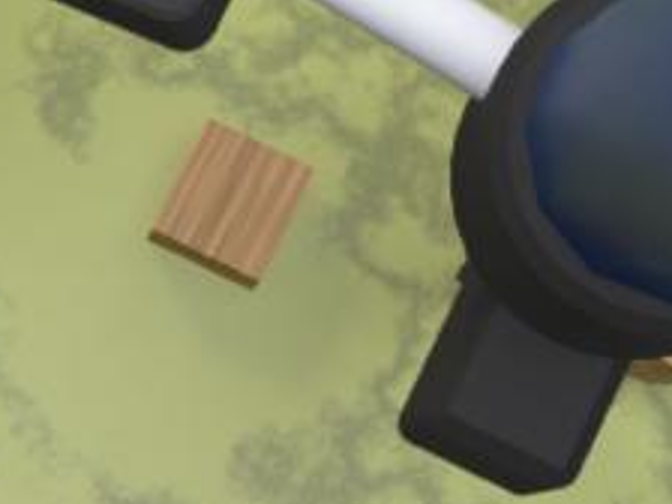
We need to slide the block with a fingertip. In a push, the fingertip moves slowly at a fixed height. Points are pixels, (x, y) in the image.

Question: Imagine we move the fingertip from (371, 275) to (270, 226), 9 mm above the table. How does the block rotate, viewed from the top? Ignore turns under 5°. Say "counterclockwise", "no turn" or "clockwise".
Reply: no turn
